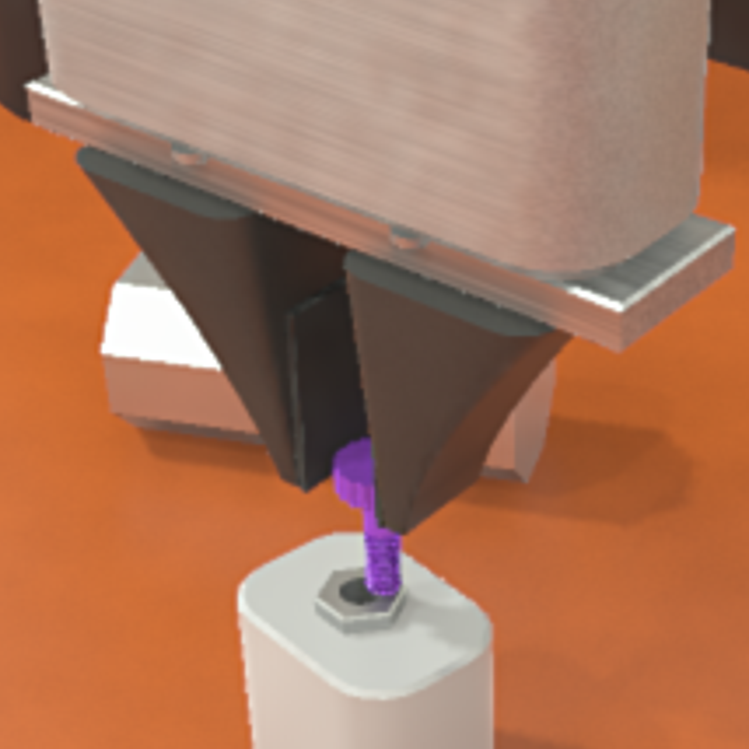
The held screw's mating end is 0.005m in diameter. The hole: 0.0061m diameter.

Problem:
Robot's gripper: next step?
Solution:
Shift the held screw 3 mm to the left. Then guide it straight in.
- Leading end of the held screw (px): [384, 585]
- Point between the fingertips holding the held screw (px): [379, 483]
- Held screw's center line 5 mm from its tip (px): [383, 556]
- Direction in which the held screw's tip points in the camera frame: [-0.01, 0.79, 0.61]
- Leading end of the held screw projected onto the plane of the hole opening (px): [384, 589]
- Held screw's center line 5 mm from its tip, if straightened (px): [382, 556]
